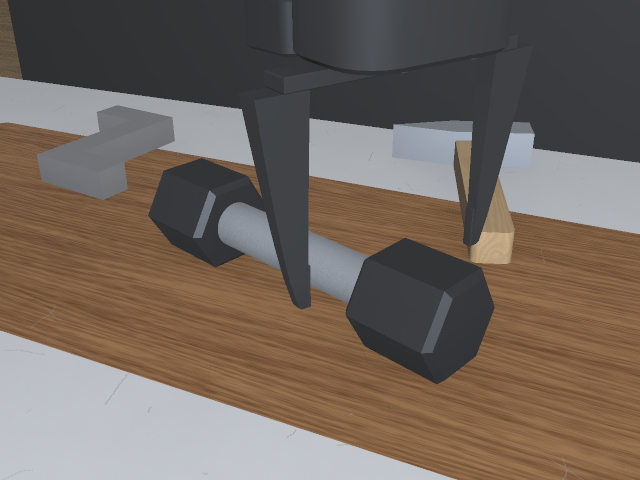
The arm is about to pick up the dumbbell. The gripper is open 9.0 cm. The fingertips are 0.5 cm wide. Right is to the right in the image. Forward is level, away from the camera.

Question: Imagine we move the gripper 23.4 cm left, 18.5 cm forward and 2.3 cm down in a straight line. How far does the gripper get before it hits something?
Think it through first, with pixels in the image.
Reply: Path of the gripper's tip: (392, 272) to (21, 168)
Height above the table: 3.3 cm to 1.1 cm
After 28.5 cm, a finger hits the Z-shaped steel part at (95, 146).
Answer: About 28.5 cm
